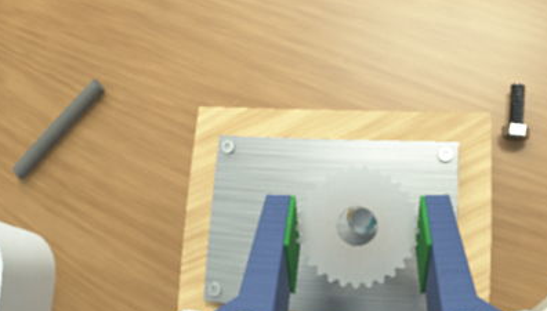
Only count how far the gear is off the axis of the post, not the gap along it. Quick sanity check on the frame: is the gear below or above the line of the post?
Below
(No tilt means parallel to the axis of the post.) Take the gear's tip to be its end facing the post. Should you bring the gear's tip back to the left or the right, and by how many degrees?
The right, 6°
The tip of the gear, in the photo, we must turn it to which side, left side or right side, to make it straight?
right
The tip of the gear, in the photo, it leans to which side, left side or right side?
left
